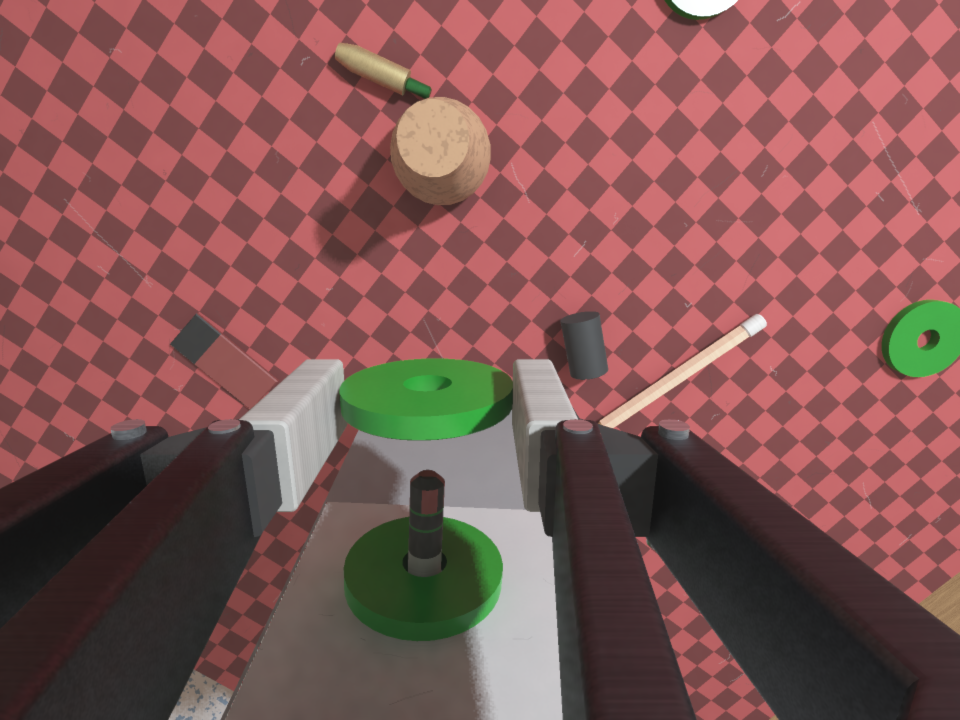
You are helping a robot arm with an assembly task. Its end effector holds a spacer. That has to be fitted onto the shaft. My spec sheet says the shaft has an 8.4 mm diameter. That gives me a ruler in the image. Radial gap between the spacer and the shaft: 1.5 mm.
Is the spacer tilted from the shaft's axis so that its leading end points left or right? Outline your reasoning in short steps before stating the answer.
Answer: Leading end at (428, 404)
10 mm back along its center line: (427, 363)
If it were straight, that would be at (429, 364)
The difference has a component of 2.6 px left
At about 4.33 px/mm, that's 2.6 / 4.33 = 0.6 mm
Its tail end leans asin(0.6 / 10) = 3° that way, so its leading end points right
Final answer: Right
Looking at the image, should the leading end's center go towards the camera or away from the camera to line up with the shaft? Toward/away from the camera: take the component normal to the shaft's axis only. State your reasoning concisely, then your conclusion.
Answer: Leading end at (428, 404), shaft at (427, 474)
Gap along the axis ≈ 16.9 mm
Pushed straight on, it lands at (426, 467)
Its miss has a component of 6.7 px away from the camera
Scale that way ≈ 2.06 px/mm
Offset = 6.7 / 2.06 = 3.3 mm
Final answer: Towards
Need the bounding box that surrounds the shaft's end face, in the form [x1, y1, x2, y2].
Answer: [418, 469, 437, 479]
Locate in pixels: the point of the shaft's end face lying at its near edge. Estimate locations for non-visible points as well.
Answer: (427, 479)
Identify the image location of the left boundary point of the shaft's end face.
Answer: (418, 474)
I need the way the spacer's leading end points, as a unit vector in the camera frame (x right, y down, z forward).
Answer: [0.00, 0.96, 0.29]
